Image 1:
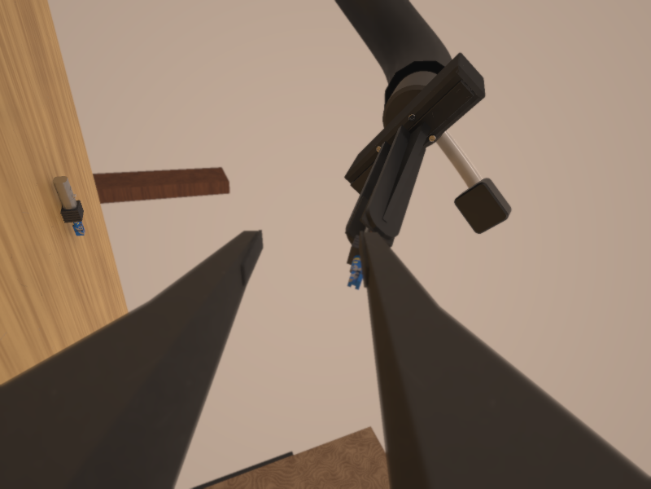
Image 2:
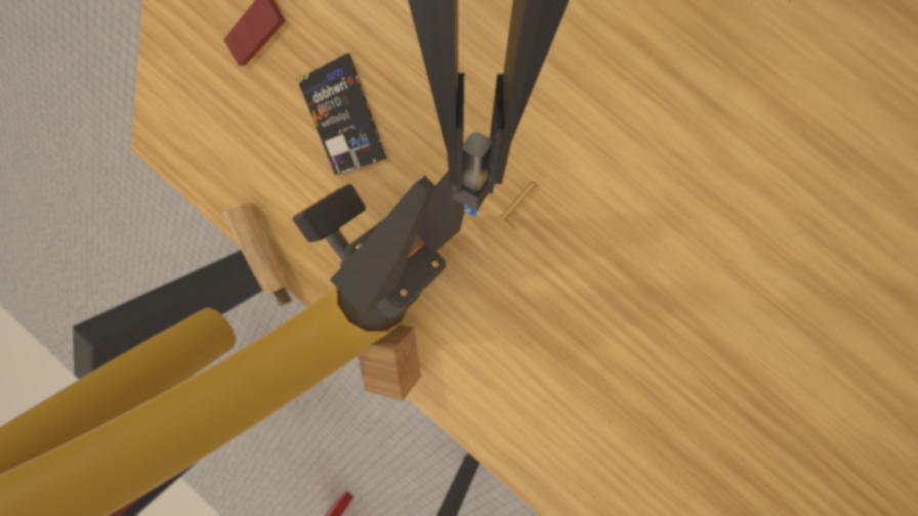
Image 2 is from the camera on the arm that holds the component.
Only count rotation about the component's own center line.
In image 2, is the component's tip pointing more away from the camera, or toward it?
away
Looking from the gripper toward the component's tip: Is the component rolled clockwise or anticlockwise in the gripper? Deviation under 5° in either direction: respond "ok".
clockwise
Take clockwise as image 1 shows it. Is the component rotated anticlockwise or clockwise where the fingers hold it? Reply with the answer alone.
anticlockwise
